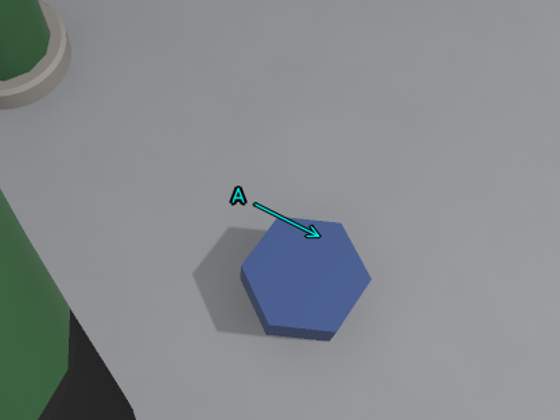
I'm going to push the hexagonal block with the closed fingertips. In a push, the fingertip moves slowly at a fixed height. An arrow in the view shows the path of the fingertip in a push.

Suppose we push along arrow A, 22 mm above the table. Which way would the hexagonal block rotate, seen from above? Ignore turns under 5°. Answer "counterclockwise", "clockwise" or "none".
clockwise
